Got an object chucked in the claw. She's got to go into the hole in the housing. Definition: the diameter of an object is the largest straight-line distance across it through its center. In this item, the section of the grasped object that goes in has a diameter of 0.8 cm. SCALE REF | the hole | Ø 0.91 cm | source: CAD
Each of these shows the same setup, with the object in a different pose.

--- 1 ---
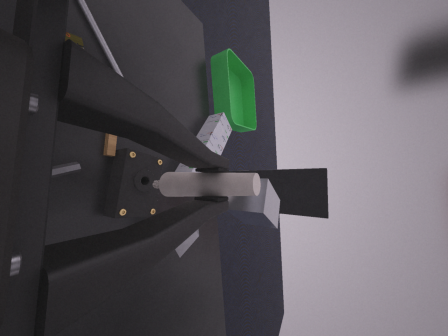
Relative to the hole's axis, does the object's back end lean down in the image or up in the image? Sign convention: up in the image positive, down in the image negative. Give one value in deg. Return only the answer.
1
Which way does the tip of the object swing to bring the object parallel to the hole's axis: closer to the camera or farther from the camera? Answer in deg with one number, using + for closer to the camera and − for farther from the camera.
0
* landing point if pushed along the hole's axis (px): x=146, y=184
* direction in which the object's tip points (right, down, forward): [-0.85, 0.04, 0.52]

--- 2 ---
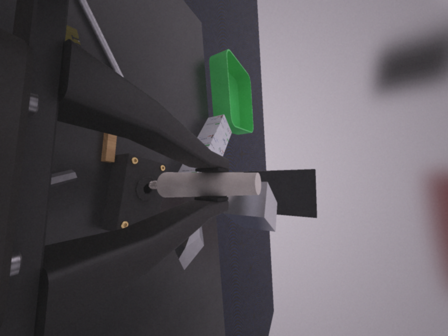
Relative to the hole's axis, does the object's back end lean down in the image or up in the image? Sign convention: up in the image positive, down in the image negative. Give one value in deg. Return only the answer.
1
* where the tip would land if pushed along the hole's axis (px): x=152, y=185
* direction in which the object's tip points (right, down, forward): [-0.88, 0.05, 0.47]

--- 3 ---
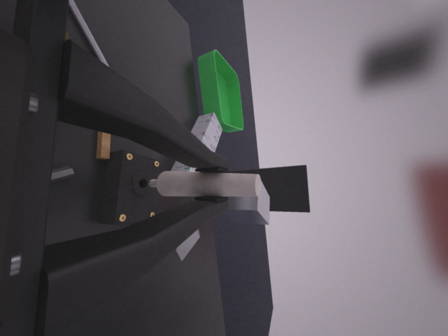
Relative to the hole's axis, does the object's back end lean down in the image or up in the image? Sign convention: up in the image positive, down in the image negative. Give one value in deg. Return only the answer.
-3
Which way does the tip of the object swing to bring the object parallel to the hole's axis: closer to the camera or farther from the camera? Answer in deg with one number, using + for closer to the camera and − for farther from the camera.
2
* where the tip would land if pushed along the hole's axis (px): x=145, y=183
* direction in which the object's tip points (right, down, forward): [-0.88, 0.02, 0.47]

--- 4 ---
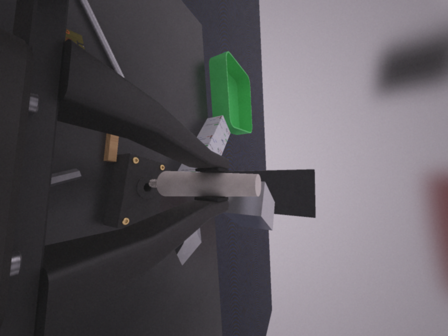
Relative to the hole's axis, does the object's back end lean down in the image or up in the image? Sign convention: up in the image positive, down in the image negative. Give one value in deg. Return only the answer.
0
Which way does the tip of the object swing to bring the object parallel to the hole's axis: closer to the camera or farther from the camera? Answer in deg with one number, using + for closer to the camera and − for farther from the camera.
0
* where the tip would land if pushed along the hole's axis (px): x=147, y=183
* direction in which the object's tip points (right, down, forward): [-0.88, 0.02, 0.47]

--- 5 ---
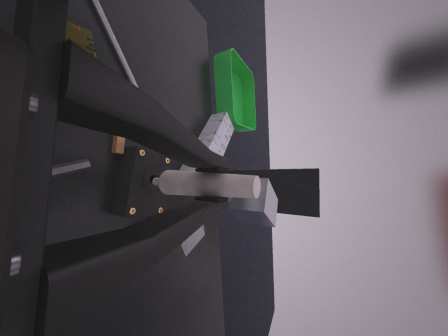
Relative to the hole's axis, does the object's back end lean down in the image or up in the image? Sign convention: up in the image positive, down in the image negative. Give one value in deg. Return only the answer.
-1
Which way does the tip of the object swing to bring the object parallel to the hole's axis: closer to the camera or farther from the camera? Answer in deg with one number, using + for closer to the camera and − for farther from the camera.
2
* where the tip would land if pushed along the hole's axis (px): x=151, y=181
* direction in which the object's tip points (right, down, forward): [-0.85, 0.00, 0.52]

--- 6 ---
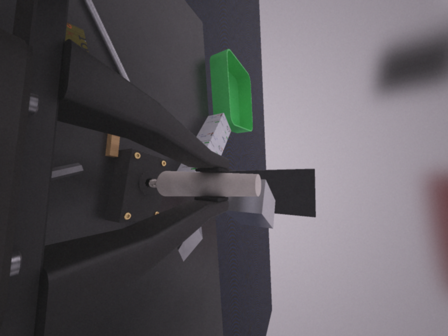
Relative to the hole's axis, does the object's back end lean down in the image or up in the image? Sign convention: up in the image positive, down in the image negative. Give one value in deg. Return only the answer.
0
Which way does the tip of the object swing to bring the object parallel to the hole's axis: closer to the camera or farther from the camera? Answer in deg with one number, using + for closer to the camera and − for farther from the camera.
0
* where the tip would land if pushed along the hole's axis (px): x=148, y=183
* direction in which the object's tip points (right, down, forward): [-0.88, 0.02, 0.47]
